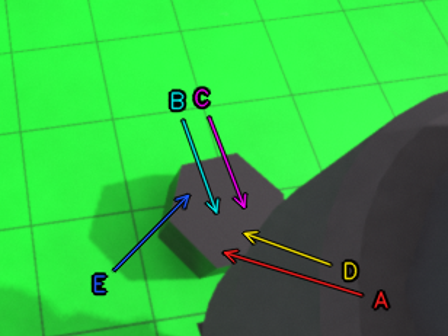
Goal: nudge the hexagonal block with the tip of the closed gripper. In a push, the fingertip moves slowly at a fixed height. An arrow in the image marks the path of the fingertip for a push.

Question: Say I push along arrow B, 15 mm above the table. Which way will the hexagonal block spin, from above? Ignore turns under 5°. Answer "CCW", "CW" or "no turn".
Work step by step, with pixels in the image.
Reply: The push goes from (183, 120) to (216, 212).
In the image, it goes mostly down.
The center of mass is at (217, 216).
The push's line passes through the center of mass.
Pushing down, through the center of mass, slides it with almost no turn.
Answer: no turn
